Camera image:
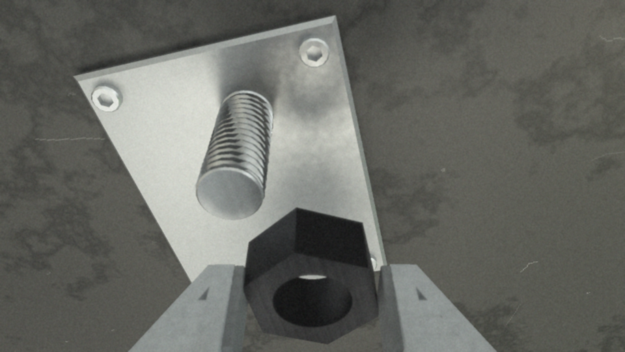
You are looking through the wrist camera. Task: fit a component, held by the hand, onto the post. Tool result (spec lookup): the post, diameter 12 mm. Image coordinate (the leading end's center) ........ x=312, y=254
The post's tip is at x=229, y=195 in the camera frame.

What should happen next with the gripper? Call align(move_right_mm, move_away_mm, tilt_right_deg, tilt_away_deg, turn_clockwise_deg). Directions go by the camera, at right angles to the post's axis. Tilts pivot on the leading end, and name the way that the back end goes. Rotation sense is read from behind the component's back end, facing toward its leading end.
align(-15.0, -6.4, 0, 0, 0)
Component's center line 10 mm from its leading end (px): x=312, y=301
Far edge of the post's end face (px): x=228, y=220
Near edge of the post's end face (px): x=230, y=168
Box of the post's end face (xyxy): [195, 168, 263, 220]
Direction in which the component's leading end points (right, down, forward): [0.00, -0.60, 0.80]
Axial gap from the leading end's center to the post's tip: 5.8 mm
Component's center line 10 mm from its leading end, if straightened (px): x=312, y=301
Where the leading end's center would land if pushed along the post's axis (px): x=312, y=231
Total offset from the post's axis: 16.3 mm
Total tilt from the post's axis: 0°
